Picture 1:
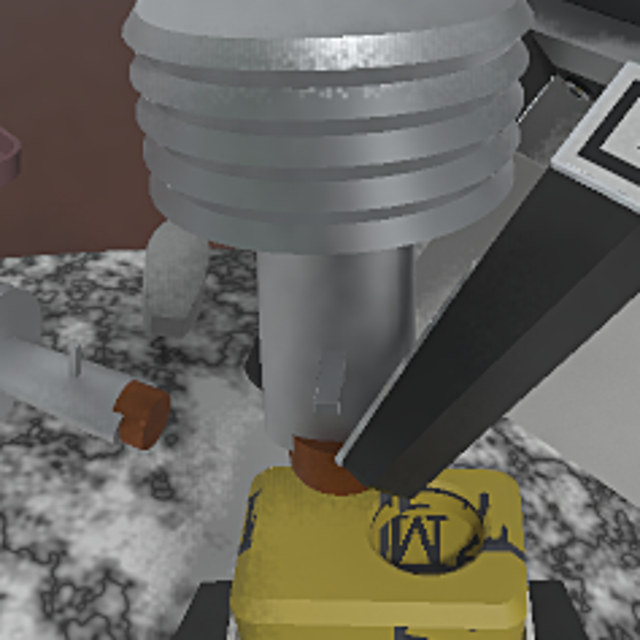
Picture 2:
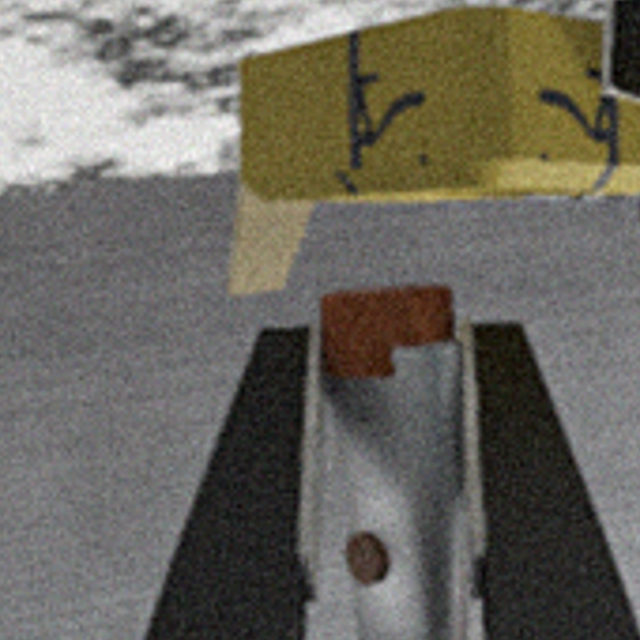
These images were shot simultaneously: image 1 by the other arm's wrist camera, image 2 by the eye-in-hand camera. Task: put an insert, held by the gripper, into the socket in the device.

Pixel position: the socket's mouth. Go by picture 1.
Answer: (428, 525)

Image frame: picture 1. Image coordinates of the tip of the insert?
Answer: (342, 457)

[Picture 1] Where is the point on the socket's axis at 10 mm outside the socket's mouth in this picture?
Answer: (429, 477)

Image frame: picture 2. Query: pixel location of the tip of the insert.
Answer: (385, 289)

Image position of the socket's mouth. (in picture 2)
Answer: (485, 193)

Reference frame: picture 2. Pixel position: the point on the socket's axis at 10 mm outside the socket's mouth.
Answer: (486, 291)

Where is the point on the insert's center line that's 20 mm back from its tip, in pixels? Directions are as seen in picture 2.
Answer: (398, 471)

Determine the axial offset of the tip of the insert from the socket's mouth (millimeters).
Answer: 10

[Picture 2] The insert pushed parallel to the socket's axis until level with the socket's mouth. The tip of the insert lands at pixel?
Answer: (383, 197)

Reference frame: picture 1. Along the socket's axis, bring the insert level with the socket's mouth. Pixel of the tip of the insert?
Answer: (346, 505)

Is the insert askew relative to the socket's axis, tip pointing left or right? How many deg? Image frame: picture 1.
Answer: 1 degree left

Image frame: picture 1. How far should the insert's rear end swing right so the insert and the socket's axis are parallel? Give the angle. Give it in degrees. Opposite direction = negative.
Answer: -1

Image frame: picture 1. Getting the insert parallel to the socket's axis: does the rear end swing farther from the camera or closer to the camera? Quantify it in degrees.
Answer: 2 degrees farther

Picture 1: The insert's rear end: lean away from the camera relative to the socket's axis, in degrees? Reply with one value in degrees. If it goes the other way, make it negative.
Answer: -2

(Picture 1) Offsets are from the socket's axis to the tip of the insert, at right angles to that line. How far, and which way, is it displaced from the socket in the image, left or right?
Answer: 12 mm left

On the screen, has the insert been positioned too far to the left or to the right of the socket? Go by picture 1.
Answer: It has been positioned too far to the left.

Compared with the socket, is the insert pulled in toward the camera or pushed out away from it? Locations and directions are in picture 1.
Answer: Pushed out

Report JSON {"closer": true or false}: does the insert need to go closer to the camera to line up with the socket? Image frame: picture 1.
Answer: {"closer": true}

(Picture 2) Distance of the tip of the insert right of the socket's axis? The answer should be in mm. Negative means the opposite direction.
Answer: -11

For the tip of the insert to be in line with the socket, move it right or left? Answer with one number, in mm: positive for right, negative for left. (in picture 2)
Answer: 11
